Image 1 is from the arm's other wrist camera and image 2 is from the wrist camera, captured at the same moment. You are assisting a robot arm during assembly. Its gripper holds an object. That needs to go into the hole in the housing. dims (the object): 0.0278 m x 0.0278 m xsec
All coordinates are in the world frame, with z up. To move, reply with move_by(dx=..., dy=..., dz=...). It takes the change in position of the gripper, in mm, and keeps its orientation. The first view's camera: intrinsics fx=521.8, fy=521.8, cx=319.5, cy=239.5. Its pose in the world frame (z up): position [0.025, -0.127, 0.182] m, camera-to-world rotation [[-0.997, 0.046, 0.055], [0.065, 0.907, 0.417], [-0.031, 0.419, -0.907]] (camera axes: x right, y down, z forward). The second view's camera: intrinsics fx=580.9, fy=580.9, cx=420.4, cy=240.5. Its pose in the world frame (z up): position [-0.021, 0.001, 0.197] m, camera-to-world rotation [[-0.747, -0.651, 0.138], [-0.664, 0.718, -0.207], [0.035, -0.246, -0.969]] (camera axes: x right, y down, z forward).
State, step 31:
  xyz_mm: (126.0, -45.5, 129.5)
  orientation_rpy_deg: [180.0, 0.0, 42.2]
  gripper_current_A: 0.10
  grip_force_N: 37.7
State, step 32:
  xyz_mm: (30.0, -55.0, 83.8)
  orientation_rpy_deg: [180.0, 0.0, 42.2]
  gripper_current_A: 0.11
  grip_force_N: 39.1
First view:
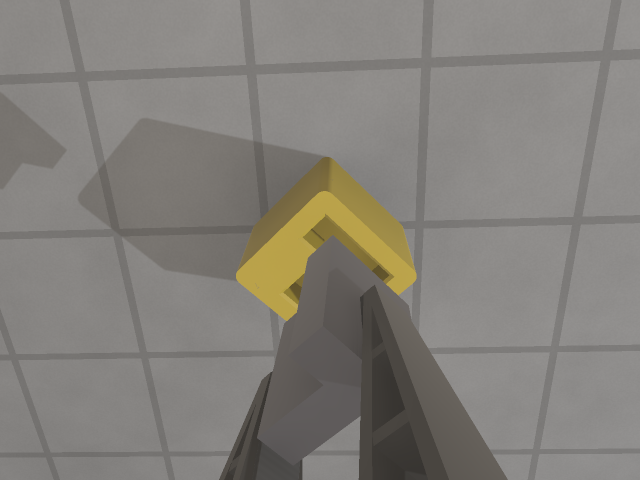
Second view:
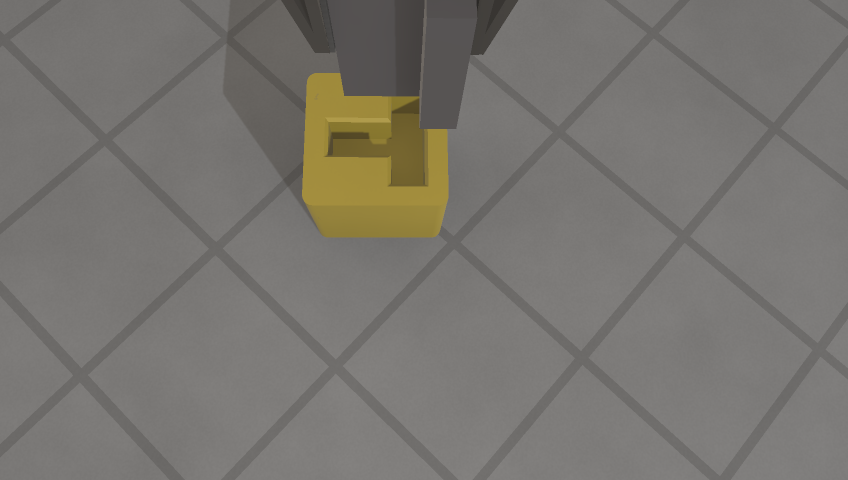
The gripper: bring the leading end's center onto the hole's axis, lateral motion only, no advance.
move_by(dx=3.0, dy=7.1, dz=0.0)
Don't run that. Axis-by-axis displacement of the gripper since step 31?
(-96.0, -9.5, -45.7)
